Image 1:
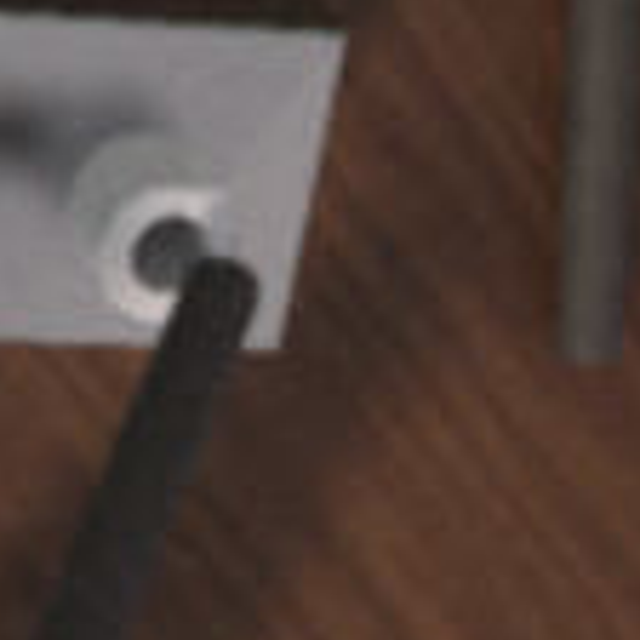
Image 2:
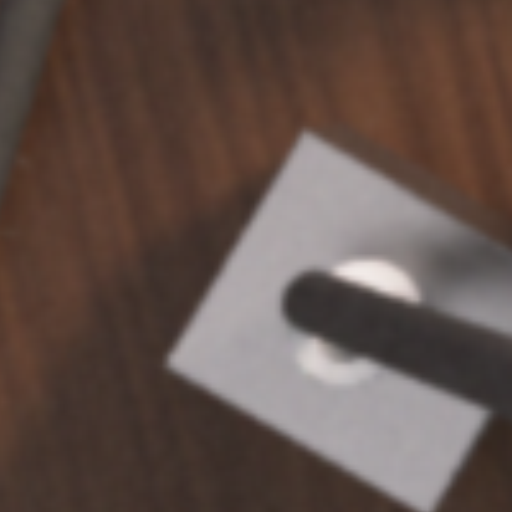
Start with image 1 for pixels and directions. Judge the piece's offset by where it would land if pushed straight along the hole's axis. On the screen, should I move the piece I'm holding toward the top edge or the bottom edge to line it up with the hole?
top
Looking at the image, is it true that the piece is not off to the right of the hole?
No
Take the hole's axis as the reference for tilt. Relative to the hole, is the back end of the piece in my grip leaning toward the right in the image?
No
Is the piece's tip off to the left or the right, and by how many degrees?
The right, 27°
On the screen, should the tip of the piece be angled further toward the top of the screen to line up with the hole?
No
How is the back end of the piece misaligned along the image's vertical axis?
Tilted down
